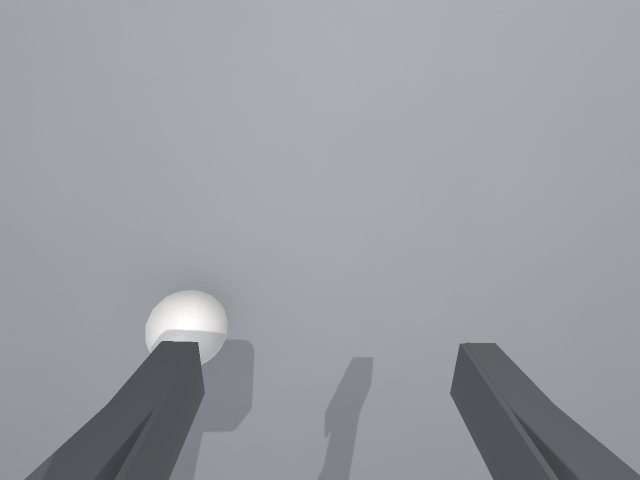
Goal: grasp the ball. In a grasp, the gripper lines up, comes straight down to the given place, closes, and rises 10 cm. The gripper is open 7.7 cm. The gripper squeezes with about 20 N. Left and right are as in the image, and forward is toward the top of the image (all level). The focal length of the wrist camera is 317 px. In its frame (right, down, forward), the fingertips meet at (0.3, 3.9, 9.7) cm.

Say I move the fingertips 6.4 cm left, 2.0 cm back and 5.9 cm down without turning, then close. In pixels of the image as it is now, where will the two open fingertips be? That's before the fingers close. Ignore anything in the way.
(117, 316) and (272, 317)

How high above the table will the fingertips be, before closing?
0.7 cm

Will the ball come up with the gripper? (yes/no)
yes

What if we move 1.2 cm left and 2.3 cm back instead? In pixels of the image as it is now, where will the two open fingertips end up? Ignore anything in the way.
(174, 424) and (408, 425)

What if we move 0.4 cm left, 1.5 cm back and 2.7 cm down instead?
(220, 350) and (411, 351)
